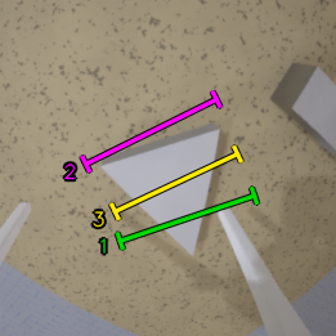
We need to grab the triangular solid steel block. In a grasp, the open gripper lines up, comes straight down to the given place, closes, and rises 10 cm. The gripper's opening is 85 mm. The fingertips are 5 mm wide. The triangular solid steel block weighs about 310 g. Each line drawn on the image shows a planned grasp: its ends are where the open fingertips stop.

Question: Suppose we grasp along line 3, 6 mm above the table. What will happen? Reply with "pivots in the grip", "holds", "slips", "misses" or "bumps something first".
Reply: holds
